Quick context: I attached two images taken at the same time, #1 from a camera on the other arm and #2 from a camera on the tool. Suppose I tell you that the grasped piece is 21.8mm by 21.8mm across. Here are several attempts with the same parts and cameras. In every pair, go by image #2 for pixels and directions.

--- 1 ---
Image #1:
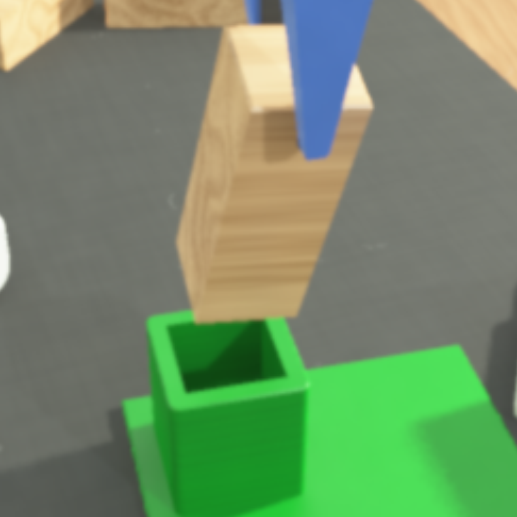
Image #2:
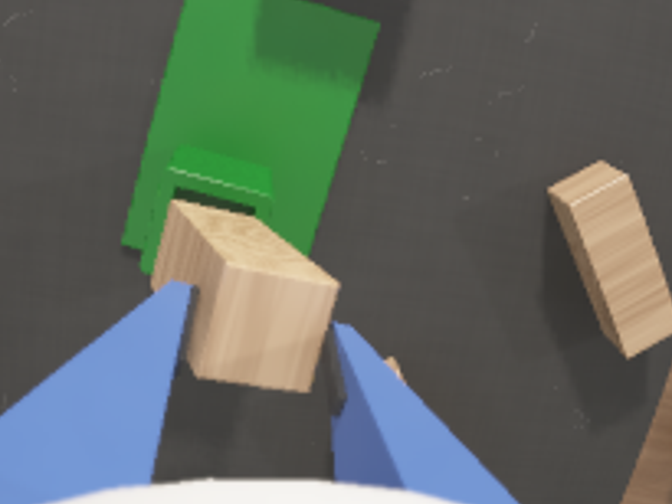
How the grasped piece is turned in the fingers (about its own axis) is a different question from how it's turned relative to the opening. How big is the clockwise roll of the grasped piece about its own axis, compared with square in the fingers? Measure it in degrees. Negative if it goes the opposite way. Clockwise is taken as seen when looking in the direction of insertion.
-1
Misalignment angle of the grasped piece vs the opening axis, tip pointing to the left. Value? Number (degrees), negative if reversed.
14
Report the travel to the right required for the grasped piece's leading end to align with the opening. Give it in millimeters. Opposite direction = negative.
-0.1
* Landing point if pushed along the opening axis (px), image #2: (207, 227)
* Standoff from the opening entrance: 19.9 mm

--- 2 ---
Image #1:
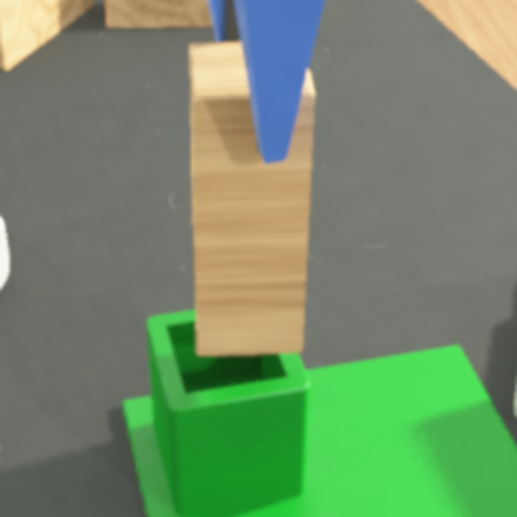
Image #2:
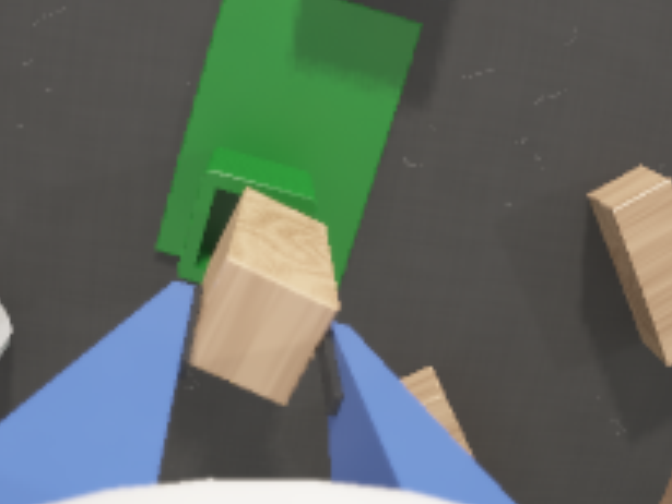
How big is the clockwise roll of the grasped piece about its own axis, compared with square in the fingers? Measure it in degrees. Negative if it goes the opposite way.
10
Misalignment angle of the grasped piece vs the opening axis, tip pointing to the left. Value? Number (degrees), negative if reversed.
-1
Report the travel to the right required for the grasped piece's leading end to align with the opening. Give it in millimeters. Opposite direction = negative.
-5.4
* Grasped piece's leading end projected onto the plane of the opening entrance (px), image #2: (267, 230)
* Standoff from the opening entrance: 11.7 mm

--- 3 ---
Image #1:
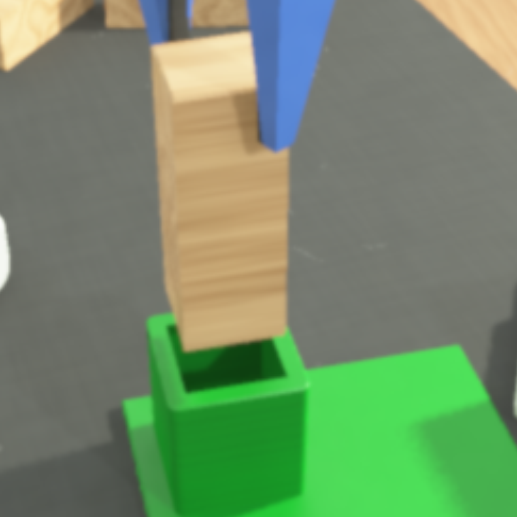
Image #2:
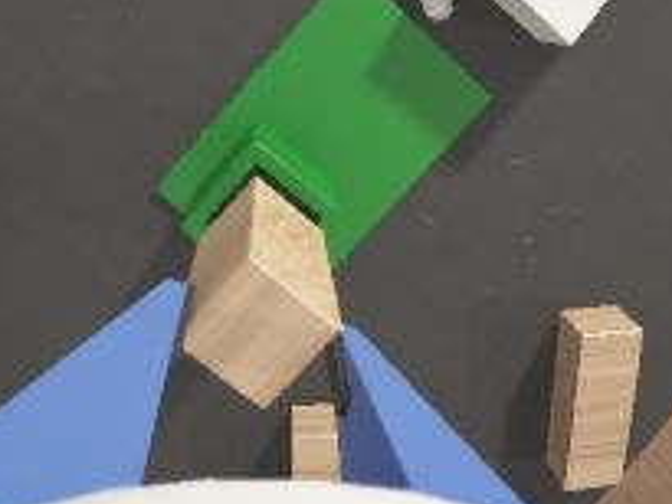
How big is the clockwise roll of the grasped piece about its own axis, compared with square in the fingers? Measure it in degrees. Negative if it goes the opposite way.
25
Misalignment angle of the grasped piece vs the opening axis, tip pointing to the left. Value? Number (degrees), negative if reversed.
0
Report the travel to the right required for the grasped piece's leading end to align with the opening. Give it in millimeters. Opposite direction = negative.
0.1
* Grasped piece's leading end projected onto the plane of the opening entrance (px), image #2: (260, 222)
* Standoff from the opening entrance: 11.3 mm

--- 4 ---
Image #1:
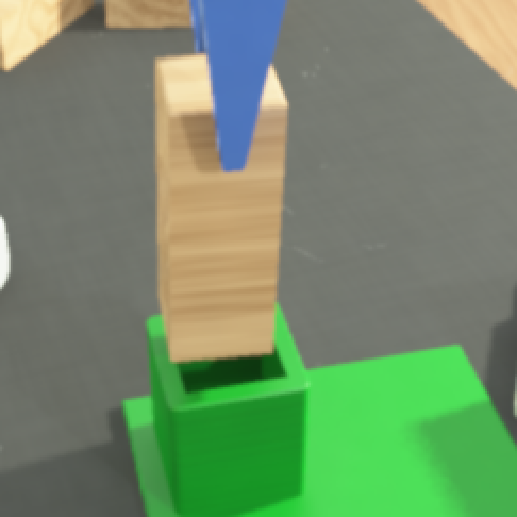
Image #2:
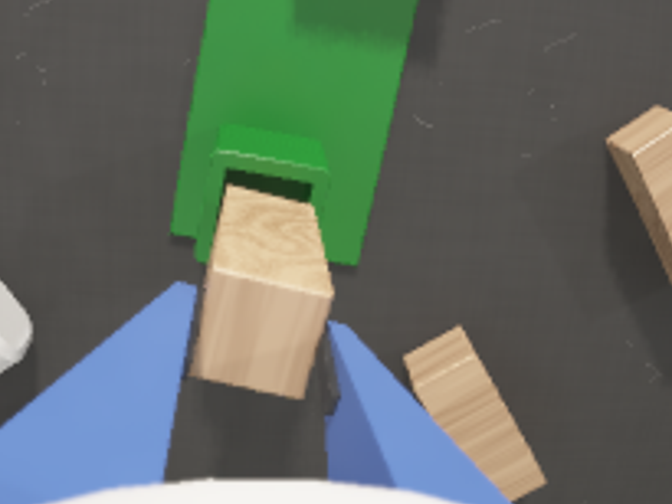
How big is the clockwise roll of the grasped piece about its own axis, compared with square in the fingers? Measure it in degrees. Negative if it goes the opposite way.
-2
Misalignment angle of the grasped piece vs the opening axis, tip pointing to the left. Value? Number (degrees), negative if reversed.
0
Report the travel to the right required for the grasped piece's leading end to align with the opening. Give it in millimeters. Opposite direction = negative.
0.3
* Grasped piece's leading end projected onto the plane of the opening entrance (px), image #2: (260, 225)
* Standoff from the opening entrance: 7.9 mm
